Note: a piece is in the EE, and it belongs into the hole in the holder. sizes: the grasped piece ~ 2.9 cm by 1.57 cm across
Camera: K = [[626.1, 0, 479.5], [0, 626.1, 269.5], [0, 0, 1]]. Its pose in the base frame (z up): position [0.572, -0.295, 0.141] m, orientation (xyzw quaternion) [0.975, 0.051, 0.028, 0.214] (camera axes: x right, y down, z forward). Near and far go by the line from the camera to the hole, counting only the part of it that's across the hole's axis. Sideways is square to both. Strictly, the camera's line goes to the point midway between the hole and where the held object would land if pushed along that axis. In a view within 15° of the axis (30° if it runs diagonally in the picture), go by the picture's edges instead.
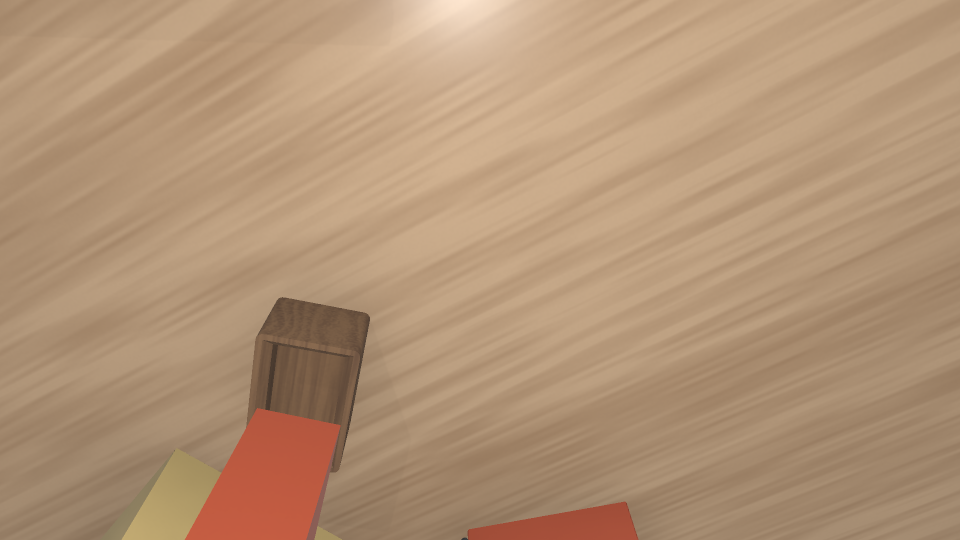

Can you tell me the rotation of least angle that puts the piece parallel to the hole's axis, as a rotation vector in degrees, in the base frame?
[6, 0, 0]
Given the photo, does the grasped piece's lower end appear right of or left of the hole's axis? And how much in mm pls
right, 2.4 mm
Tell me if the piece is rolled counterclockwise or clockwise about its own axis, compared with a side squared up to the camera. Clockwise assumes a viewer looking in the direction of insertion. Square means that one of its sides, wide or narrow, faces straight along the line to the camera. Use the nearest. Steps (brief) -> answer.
Across its tip, its midline runs from (246, 470) to (326, 485)
Square to the camera, that would run from (247, 465) to (325, 490)
So it's rolled about 8° counterclockwise
Answer: counterclockwise
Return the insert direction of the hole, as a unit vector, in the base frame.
[0.00, 0.00, -1.00]
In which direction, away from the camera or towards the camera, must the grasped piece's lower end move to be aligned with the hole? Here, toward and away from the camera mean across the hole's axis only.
away
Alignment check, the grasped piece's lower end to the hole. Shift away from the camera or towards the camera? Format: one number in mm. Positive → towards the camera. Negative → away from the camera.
-5.5
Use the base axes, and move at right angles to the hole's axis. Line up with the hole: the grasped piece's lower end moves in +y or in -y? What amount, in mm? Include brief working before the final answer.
Move right ≈ -2.4 mm, along [0.96, -0.27, 0.00]
Move away from the camera ≈ 5.5 mm, along [-0.27, -0.96, 0.00]
y: -2.4 × -0.27 + 5.5 × -0.96 = -4.6 mm
Answer: -y, 4.6 mm
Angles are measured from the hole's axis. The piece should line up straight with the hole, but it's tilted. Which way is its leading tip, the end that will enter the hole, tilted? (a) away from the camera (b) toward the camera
a
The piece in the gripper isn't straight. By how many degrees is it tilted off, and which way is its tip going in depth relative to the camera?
5°, tip away from the camera
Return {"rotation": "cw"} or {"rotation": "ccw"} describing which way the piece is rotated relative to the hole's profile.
{"rotation": "cw"}
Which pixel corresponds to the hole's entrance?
(299, 407)
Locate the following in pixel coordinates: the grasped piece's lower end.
(286, 478)
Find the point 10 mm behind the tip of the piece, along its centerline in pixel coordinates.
(272, 513)
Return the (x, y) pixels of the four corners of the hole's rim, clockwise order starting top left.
(270, 348), (343, 361), (326, 460), (258, 450)
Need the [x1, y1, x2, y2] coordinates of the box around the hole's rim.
[258, 348, 343, 460]
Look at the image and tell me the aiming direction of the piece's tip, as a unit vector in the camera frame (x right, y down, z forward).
[-0.04, -0.33, 0.94]
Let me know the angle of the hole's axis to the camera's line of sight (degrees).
39°
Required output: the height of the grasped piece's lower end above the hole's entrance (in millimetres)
27.9 mm
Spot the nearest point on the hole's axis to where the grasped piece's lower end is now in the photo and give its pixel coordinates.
(267, 494)
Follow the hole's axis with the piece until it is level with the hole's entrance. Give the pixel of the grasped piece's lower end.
(316, 392)
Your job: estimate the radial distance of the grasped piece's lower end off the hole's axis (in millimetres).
6.0 mm
